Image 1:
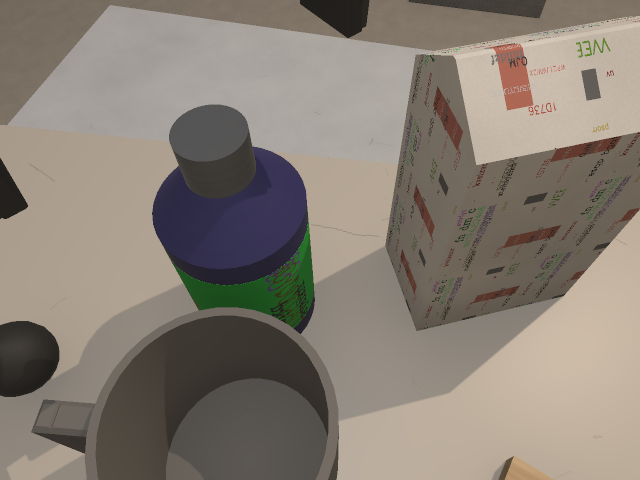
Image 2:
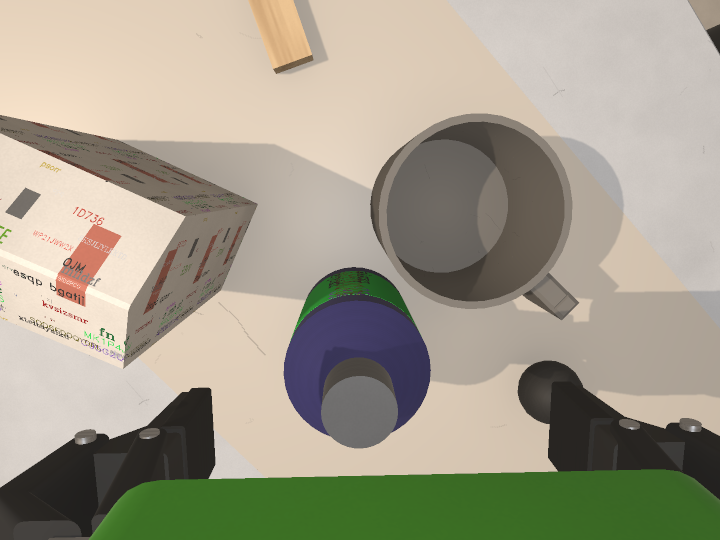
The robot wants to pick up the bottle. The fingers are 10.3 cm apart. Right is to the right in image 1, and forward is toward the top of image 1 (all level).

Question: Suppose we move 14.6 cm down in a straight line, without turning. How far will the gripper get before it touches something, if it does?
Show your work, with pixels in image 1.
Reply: Path of the gripper's tip: (185, 90) to (254, 304)
Height above the table: 16.3 cm to 1.7 cm
After 9.1 cm, the body of the gripper hits the bottle at (203, 162).
Answer: About 9.1 cm
